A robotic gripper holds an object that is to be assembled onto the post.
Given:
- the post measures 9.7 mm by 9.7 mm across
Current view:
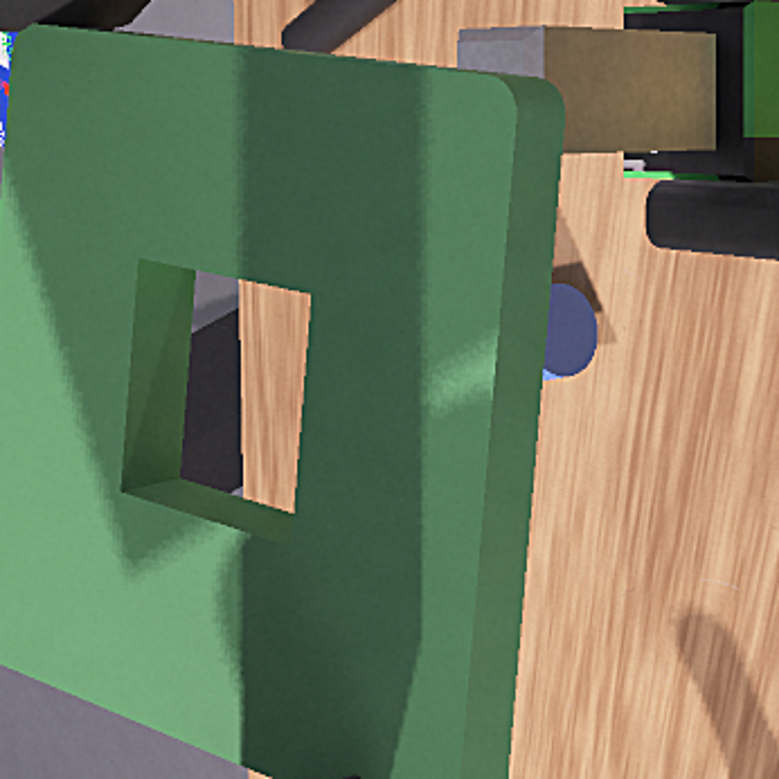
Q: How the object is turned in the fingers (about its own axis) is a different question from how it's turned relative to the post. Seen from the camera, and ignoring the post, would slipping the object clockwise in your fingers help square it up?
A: No

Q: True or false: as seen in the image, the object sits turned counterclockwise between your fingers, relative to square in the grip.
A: False

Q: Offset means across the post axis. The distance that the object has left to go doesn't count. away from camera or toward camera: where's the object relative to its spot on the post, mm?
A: toward camera, 4.3 mm

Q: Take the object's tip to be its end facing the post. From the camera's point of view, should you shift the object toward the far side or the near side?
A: The far side

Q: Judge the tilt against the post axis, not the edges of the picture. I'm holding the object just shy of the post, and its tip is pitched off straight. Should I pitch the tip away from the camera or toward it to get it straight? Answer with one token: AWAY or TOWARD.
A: TOWARD

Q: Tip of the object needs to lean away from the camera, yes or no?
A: No

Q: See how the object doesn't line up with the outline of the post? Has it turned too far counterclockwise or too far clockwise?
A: clockwise

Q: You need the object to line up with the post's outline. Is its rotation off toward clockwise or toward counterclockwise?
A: It's off toward clockwise.

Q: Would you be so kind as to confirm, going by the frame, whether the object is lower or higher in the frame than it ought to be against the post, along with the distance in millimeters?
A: Lower, 19.4 mm

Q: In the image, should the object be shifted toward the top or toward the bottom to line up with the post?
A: Toward the top
